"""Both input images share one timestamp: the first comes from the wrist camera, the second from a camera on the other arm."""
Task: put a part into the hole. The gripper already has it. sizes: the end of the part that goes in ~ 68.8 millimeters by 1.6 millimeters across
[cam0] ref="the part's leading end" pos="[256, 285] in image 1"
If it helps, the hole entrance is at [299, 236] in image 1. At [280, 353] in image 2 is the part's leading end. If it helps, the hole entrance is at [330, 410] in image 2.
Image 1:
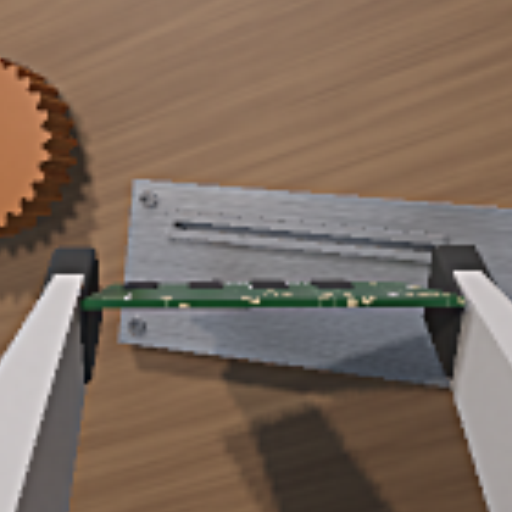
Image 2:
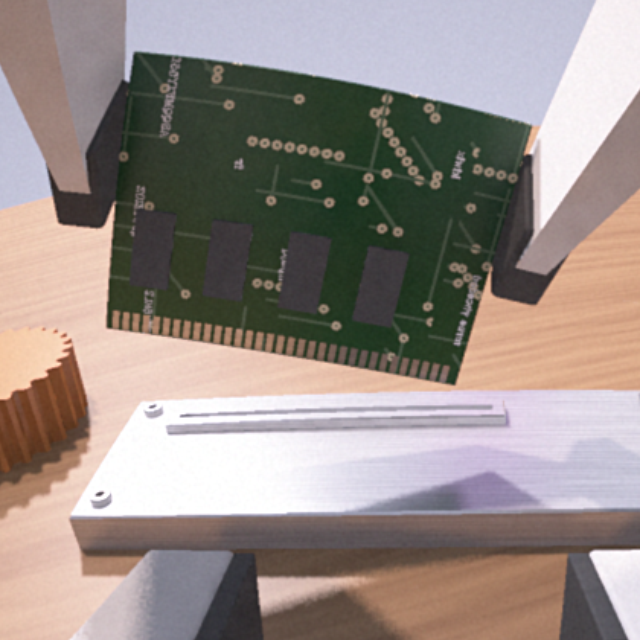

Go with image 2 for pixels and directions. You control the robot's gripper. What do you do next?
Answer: Swing the part's tail end 16° to the left, pivoting on its leading end. Turn it 6° clockwise, as seen from its tail end. Move the part 8.7 mm to the right and 10.8 mm away from the viewer. Then slide it straight in.

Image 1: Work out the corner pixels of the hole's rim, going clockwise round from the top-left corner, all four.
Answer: [177, 220], [432, 244], [431, 253], [176, 229]

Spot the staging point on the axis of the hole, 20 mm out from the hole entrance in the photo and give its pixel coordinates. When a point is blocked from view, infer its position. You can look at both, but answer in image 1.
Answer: [285, 236]

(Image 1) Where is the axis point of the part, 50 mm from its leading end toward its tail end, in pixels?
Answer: [273, 302]

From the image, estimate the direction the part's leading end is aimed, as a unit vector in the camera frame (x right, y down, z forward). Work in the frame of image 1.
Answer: [-0.02, 0.11, 0.99]

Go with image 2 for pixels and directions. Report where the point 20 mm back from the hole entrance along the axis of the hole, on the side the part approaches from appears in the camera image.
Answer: [321, 324]

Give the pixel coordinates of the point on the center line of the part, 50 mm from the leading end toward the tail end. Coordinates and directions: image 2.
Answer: [331, 93]

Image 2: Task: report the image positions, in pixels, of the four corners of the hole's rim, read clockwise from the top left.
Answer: [183, 413], [489, 404], [489, 409], [180, 418]

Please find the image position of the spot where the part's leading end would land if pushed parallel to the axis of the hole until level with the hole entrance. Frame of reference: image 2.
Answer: [293, 440]

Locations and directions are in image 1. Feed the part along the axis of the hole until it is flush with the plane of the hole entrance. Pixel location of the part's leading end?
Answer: [272, 280]

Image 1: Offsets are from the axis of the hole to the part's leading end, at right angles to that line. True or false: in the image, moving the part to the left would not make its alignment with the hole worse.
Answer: False
